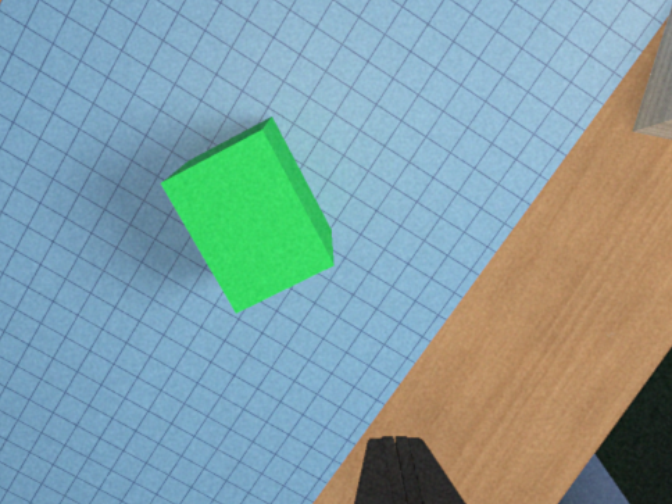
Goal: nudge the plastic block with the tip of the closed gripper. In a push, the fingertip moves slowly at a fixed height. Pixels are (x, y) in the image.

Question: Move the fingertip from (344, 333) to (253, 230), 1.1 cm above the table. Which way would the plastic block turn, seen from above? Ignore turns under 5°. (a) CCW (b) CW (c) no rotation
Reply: b
